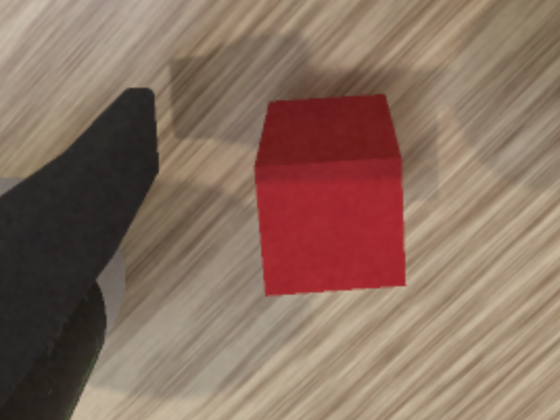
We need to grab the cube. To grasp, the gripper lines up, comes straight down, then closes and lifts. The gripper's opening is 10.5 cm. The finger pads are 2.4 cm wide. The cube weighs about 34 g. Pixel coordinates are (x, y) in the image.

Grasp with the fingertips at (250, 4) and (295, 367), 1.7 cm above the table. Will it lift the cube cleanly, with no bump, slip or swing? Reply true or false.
true
